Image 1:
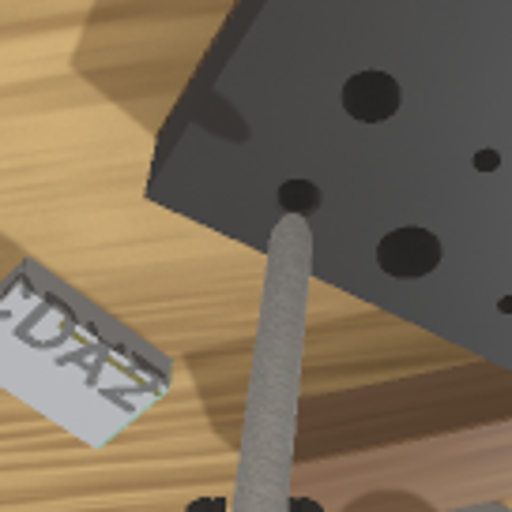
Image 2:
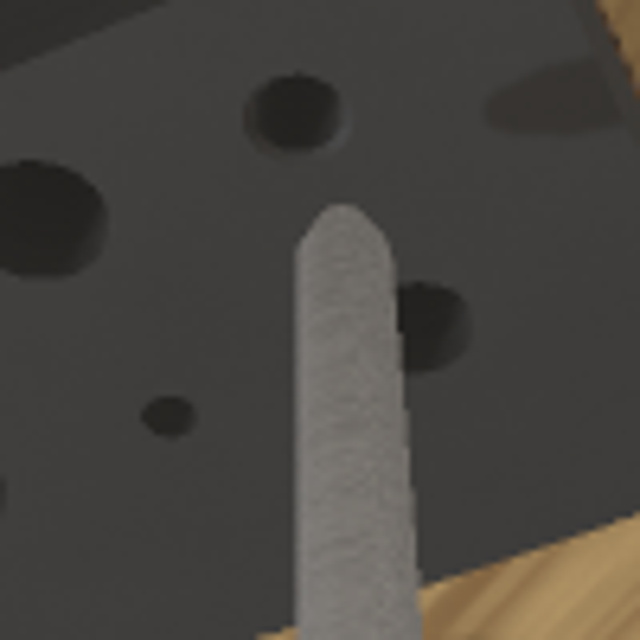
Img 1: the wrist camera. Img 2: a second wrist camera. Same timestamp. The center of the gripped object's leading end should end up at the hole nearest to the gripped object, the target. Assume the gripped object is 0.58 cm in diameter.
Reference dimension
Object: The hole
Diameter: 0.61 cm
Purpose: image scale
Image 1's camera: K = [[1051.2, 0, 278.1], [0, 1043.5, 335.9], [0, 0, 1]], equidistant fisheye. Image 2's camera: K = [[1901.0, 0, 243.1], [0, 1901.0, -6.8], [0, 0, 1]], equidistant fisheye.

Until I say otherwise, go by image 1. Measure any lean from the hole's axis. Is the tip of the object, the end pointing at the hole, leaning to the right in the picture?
Yes

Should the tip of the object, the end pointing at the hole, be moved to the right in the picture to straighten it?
No

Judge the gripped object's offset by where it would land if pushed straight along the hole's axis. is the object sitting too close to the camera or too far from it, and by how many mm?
too close to the camera, 3.0 mm

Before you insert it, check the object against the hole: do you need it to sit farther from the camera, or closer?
Farther

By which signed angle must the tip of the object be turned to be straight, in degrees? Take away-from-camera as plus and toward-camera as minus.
+2.3°
